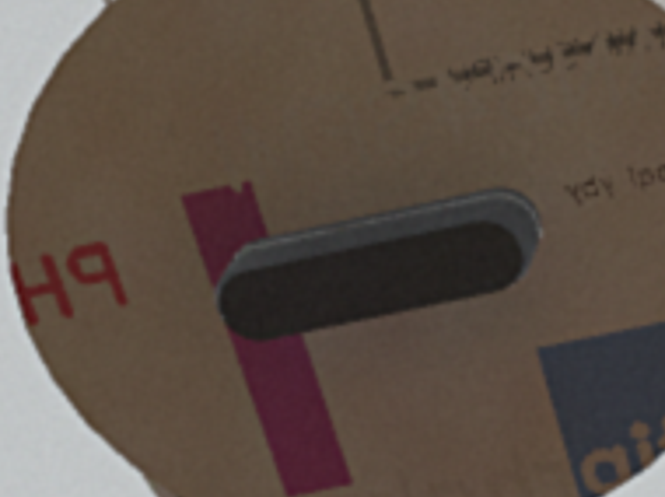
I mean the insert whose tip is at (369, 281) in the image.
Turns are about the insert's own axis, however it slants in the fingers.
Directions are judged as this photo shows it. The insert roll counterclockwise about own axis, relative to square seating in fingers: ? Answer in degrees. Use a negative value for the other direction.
-18

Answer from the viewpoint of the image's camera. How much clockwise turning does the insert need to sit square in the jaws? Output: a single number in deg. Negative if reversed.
-18

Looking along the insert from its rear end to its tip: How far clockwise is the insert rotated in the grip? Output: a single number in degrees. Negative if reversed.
-18

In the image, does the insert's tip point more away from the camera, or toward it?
toward
